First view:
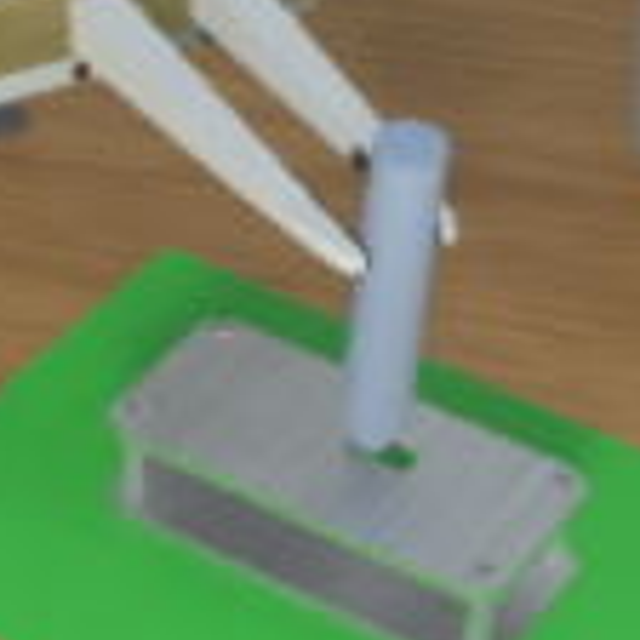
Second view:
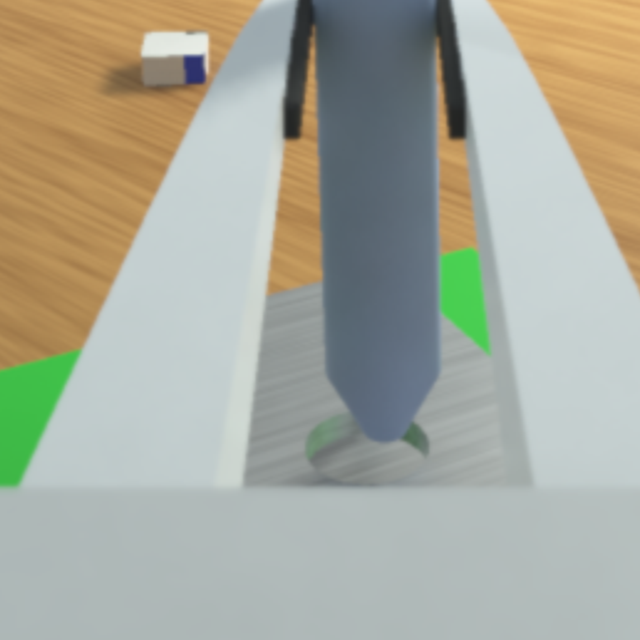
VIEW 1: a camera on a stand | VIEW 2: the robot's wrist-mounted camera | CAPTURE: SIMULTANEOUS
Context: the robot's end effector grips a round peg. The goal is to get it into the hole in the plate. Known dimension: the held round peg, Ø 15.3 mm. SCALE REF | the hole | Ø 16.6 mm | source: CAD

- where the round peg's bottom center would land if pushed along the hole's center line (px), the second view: (385, 447)
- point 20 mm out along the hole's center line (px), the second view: (365, 310)
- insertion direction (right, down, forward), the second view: [0.01, 0.97, 0.26]
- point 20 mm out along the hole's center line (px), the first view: (385, 380)
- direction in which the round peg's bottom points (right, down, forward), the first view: [-0.11, 0.78, 0.61]
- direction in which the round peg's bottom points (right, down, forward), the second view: [0.02, 0.98, 0.19]
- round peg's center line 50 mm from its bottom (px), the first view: (394, 271)
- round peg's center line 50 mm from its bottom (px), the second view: (376, 68)
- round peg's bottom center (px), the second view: (384, 431)
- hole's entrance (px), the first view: (381, 451)
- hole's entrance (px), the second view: (367, 445)
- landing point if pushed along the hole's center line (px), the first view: (370, 453)

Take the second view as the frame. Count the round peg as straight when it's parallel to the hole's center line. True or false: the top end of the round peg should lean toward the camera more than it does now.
True

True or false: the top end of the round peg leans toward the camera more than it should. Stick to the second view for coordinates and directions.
False

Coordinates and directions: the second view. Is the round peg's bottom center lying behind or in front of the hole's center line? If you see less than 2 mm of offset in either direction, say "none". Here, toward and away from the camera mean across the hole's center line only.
none
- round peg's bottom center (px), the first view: (371, 444)
